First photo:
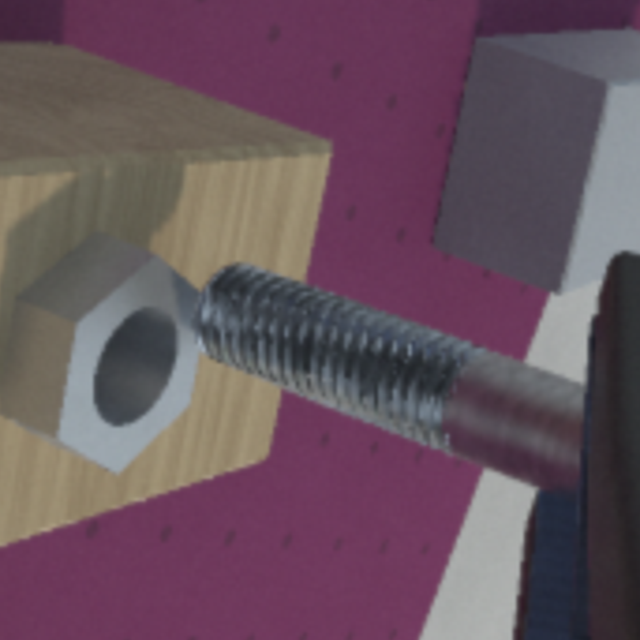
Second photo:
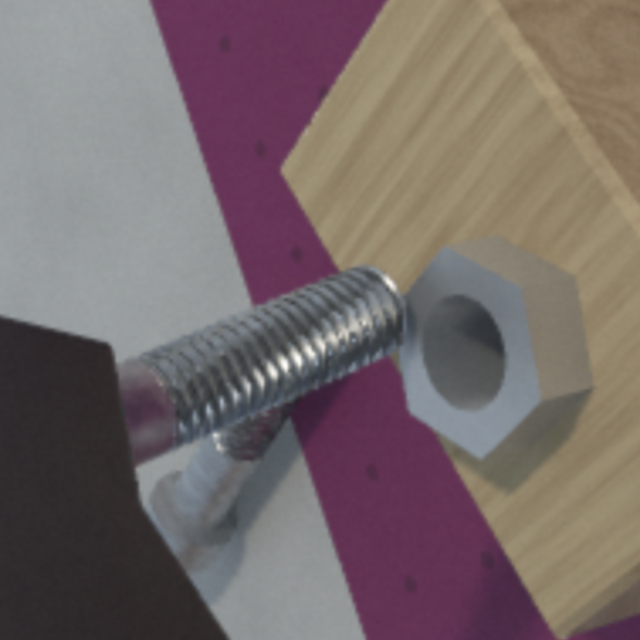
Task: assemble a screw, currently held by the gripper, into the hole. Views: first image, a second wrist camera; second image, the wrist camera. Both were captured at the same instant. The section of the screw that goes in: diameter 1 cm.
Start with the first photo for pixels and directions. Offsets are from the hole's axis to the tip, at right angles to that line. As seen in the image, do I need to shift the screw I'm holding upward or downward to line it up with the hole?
downward
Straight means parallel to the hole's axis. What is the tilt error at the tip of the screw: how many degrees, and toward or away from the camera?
9° away from the camera
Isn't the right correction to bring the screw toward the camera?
Yes
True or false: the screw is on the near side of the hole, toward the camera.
False
